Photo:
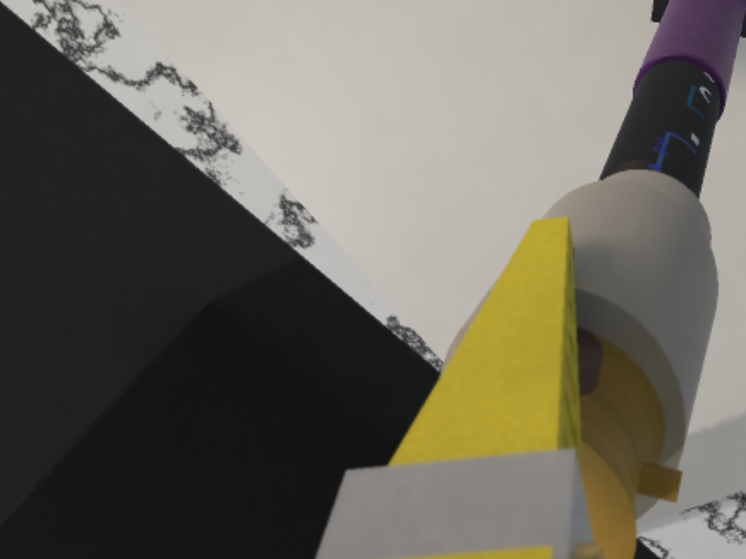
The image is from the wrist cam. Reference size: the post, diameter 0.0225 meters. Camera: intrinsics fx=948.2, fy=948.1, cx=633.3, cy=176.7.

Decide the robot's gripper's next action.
Swing the held object's back end 3 degrees right and 8 degrees farther from the camera, pivoting on its leading end. Move the held object 1.6 mm left and 3.7 mm farther from the camera. Then push it straight on.

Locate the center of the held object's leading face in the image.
(643, 233)

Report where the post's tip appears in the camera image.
(642, 210)

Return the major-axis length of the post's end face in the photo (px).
86 px

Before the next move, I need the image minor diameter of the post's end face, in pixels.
72 px

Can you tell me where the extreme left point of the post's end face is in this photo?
(601, 197)

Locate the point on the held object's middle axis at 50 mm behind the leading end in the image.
(583, 364)

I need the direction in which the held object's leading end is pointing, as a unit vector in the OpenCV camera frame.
[0.19, -0.34, 0.92]

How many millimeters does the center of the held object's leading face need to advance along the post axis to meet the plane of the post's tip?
13.7 mm

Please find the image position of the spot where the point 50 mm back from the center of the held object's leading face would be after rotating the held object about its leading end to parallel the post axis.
(590, 405)

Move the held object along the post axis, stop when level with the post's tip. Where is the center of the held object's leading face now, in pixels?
(654, 198)
